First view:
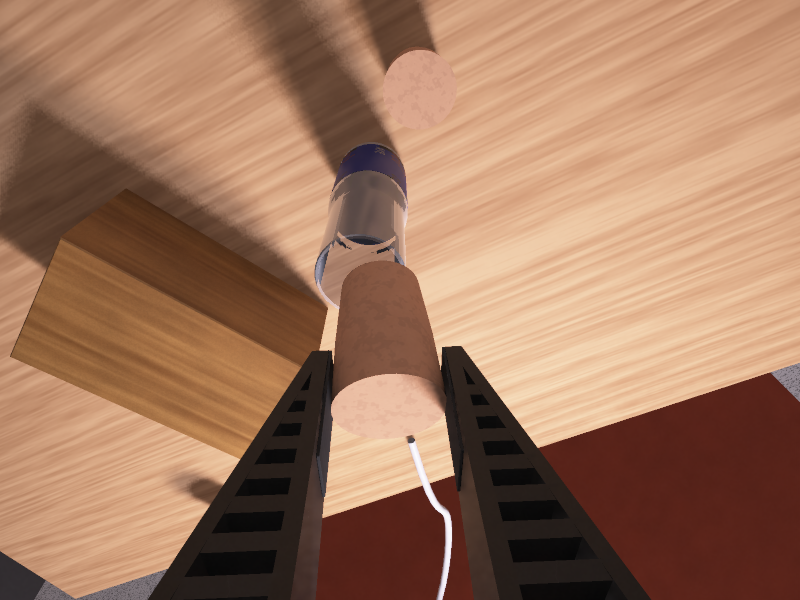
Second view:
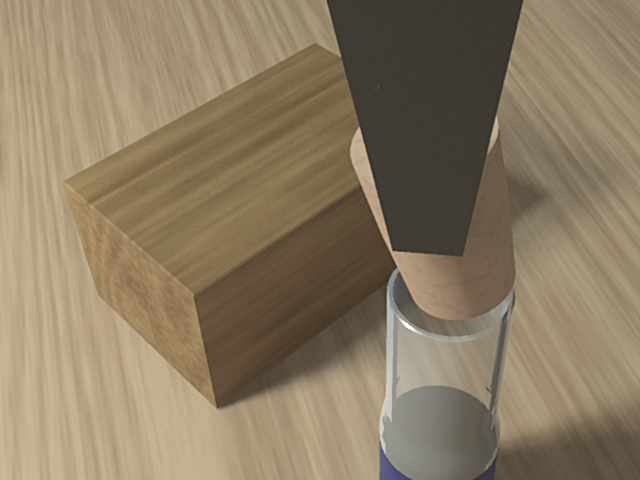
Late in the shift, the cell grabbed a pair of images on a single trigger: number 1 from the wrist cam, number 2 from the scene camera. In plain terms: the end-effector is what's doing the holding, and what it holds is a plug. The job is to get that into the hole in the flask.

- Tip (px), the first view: (380, 290)
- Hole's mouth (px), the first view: (360, 277)
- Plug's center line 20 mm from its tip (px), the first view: (384, 340)
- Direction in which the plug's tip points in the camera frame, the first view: [-0.08, -0.71, 0.70]
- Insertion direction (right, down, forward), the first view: [-0.01, -0.53, 0.85]
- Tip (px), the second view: (461, 277)
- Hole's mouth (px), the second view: (450, 291)
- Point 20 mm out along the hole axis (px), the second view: (456, 230)
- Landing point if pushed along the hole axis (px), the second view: (458, 314)
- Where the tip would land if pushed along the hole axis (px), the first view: (381, 270)
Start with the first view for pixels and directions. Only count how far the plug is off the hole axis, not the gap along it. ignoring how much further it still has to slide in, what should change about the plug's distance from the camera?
make it farther
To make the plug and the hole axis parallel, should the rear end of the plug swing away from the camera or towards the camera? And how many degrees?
Towards, 13°
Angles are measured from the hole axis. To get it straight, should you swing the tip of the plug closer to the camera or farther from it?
farther
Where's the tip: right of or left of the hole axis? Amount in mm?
Right, 7 mm
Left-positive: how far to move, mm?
7 mm
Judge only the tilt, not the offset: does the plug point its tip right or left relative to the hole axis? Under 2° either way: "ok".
Left
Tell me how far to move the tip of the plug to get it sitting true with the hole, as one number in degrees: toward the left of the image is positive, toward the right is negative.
-5°
